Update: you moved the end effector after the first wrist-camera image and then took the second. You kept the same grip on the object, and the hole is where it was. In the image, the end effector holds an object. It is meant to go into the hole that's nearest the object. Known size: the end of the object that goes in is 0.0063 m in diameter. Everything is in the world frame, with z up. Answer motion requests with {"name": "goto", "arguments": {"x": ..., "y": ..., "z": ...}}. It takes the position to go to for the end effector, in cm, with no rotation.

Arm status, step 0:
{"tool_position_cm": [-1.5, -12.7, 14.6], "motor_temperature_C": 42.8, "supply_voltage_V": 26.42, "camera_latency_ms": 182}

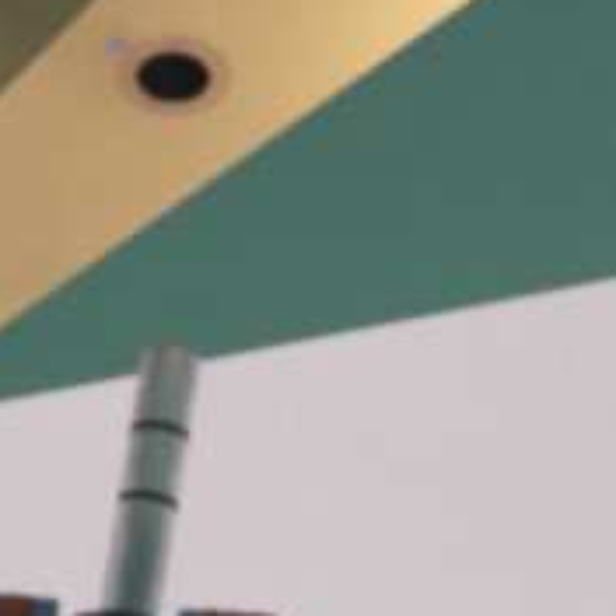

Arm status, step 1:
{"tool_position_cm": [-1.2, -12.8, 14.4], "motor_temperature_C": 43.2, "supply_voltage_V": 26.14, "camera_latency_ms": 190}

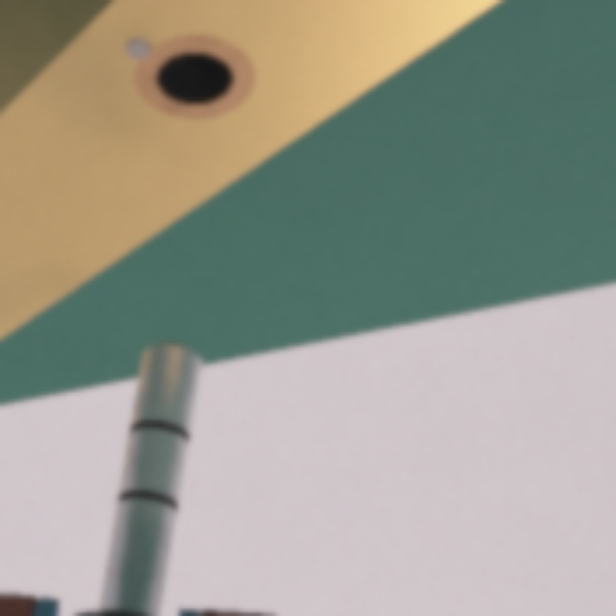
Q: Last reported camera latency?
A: 190 ms
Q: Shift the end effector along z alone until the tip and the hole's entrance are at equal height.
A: {"name": "goto", "arguments": {"x": -1.2, "y": -12.8, "z": 12.9}}
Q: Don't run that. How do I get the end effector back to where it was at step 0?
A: {"name": "goto", "arguments": {"x": -1.5, "y": -12.7, "z": 14.6}}
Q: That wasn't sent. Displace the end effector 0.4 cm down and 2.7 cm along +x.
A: {"name": "goto", "arguments": {"x": 1.5, "y": -12.8, "z": 14.0}}
